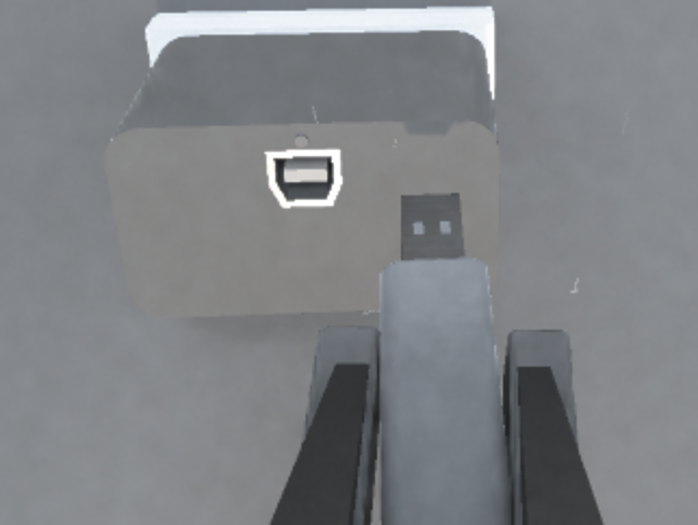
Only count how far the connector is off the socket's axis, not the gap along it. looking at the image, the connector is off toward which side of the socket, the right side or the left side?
the right side

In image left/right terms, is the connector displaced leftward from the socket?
No

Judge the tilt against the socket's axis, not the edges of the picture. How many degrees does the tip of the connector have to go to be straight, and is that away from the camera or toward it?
14°, away from the camera

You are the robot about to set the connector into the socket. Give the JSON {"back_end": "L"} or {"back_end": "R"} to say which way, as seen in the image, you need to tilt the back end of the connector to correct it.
{"back_end": "L"}

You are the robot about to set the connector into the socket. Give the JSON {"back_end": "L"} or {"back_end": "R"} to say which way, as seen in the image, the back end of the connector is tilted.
{"back_end": "R"}

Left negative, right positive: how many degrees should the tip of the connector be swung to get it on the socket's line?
4°

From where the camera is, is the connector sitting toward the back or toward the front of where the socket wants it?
front

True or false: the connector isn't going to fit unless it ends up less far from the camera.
False
